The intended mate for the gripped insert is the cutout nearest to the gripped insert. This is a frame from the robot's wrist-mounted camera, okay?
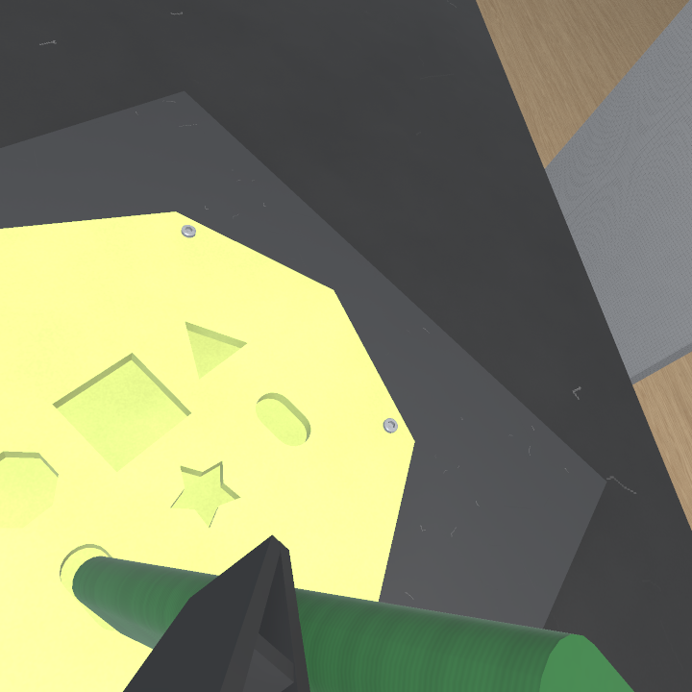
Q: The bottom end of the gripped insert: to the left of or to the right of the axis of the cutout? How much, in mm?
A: Right, 3.4 mm
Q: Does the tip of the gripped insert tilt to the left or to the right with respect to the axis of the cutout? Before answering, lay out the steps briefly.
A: Tip at (116, 596)
50 mm back along its center line: (237, 636)
If it were straight, that would be at (125, 544)
The difference has a component of 127.0 px to the right
At about 8.1 px/mm, that's 127.0 / 8.1 = 15.7 mm
Its top leans asin(15.7 / 50) = 18° that way, so its tip points to the left
Answer: Left
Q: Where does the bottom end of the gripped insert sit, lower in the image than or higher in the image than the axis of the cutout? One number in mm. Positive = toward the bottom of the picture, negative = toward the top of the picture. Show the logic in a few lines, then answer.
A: Tip at (116, 596), cutout at (102, 586)
Gap along the axis ≈ 11.6 mm
Pushed straight in, it lands at (115, 603)
Its miss has a component of 16.6 px toward the bottom of the picture
Scale that way ≈ 5.18 px/mm
Offset = 16.6 / 5.18 = 3.2 mm
Answer: +3.2
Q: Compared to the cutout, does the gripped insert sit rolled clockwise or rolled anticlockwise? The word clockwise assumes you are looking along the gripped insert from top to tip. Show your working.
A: Across its tip, its midline runs from (99, 617) to (132, 576)
Matched to the cutout, that would run from (97, 614) to (134, 578)
So it's rolled about 9° anticlockwise
Answer: Anticlockwise
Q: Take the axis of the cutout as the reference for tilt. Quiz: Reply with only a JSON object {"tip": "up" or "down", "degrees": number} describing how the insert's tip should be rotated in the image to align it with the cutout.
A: {"tip": "down", "degrees": 11}
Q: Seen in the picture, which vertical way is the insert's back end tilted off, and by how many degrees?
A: Down, 11°
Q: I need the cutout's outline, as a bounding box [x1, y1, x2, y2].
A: [60, 544, 143, 630]
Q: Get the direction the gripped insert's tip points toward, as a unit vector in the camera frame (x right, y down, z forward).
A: [-0.63, 0.24, 0.74]
